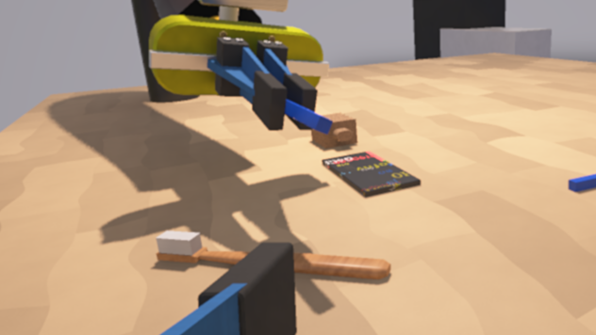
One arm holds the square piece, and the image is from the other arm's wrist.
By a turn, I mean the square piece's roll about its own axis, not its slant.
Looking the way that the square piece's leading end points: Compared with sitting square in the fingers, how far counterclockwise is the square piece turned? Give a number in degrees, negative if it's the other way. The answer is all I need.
20

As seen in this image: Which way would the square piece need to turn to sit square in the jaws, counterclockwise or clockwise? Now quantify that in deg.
counterclockwise, 20°
